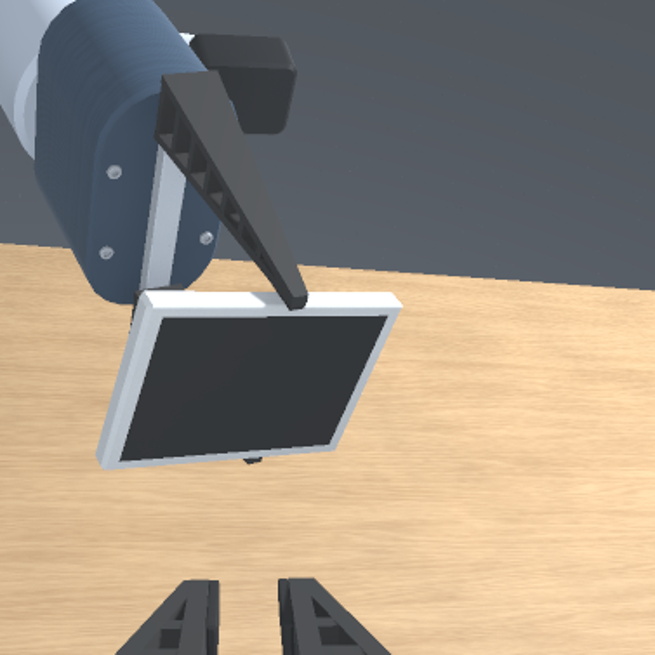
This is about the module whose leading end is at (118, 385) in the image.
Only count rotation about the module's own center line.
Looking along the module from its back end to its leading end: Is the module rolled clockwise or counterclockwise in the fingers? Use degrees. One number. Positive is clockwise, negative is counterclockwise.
5
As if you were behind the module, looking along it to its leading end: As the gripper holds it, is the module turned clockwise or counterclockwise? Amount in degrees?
5 degrees clockwise
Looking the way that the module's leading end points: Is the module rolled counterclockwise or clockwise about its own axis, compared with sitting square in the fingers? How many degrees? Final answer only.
5 degrees clockwise
